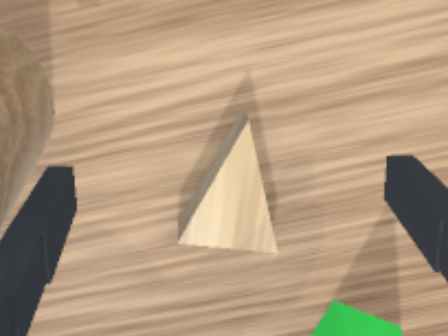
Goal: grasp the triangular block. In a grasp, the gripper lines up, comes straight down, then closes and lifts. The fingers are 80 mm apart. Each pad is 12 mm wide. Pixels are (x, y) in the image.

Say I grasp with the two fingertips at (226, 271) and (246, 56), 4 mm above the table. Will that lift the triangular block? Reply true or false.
true
